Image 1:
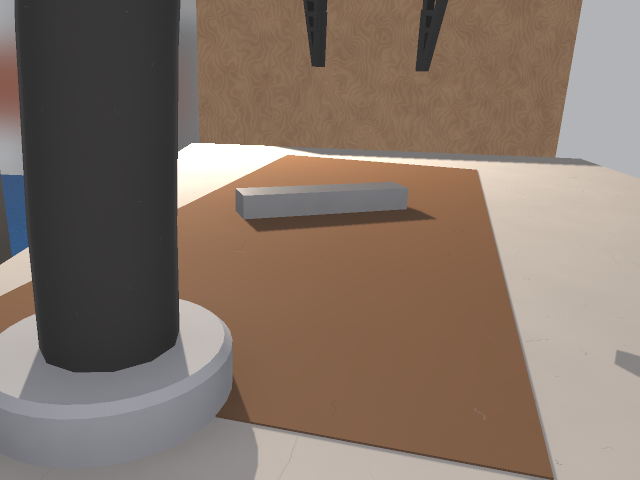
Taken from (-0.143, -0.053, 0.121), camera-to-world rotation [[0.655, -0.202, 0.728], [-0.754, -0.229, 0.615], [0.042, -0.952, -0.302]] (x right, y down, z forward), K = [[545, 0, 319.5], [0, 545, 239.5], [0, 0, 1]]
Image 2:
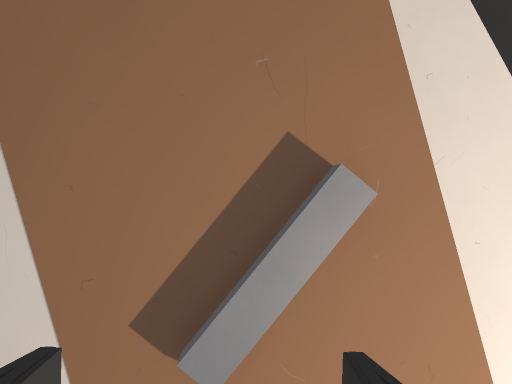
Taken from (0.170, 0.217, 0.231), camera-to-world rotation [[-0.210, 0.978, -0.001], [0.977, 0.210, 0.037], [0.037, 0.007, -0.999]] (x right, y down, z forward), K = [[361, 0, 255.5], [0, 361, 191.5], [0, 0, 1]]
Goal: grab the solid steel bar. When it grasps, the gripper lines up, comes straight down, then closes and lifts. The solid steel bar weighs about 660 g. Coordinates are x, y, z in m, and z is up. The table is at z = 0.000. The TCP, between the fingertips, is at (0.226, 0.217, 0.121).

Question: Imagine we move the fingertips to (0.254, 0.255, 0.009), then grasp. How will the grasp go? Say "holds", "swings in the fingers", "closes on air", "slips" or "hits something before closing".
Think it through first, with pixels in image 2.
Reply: Open fingertips: (204, 333) and (342, 335)
Their height above the table: 0.009 m
Way in: a finger hits the solid steel bar at (200, 336).
Answer: hits something before closing
